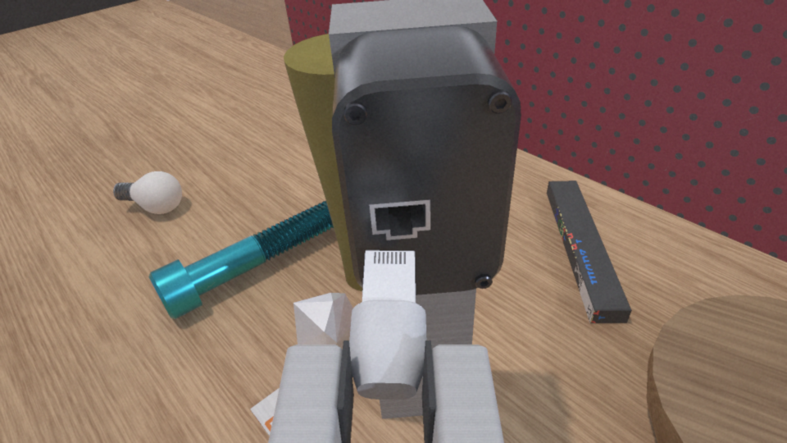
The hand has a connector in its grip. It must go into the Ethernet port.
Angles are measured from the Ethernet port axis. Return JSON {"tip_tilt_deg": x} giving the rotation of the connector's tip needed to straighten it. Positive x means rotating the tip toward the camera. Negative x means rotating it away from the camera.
{"tip_tilt_deg": -9}
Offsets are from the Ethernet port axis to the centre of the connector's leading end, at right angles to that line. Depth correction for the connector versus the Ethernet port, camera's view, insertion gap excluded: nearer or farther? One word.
nearer
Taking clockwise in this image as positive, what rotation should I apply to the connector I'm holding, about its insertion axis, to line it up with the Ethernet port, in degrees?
-3°
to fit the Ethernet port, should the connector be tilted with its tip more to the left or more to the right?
left
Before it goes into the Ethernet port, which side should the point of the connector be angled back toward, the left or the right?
It should be angled back toward the left.
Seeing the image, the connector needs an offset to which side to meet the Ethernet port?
The right
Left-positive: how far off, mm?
3.5 mm
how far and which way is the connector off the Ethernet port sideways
3.5 mm left
